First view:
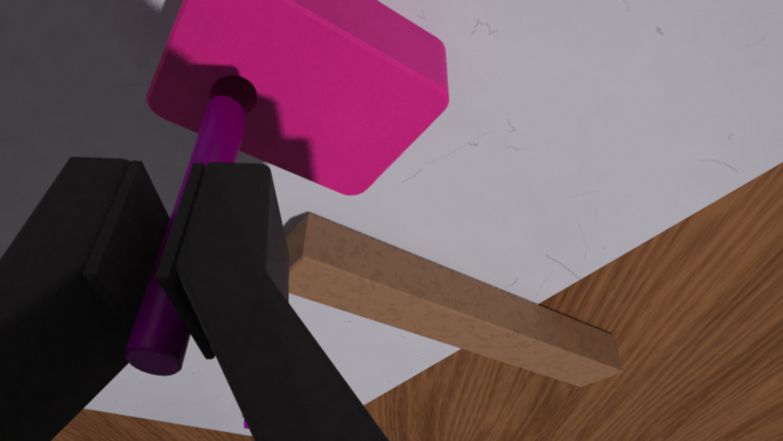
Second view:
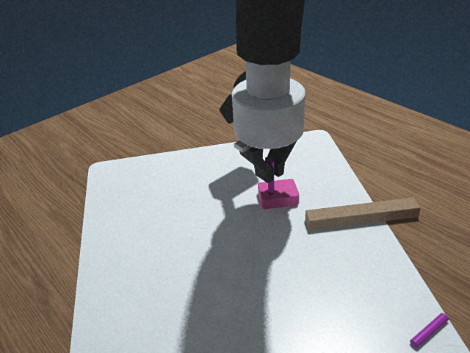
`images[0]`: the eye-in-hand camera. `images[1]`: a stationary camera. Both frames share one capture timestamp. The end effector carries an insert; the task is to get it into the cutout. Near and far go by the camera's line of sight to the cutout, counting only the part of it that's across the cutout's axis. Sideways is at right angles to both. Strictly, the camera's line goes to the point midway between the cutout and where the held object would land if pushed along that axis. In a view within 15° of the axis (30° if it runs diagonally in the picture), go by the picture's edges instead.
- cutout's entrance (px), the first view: (233, 97)
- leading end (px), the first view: (227, 113)
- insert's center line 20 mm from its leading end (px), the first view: (202, 199)
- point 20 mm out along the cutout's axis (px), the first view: (208, 179)
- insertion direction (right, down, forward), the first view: [0.01, -0.80, 0.60]
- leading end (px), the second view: (271, 191)
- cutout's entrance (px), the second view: (270, 192)
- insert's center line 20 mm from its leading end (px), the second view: (271, 178)
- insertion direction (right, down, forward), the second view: [0.06, 0.80, 0.60]
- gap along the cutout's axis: 3 mm
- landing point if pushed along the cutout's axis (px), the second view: (271, 193)
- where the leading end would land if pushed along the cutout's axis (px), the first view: (231, 103)
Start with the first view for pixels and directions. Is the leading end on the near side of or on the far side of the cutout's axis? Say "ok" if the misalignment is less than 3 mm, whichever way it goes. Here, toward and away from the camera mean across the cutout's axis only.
ok
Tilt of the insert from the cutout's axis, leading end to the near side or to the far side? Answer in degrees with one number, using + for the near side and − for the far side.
0.0
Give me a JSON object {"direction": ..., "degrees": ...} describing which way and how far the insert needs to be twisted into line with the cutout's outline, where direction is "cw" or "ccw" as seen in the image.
{"direction": "cw", "degrees": 31.8}
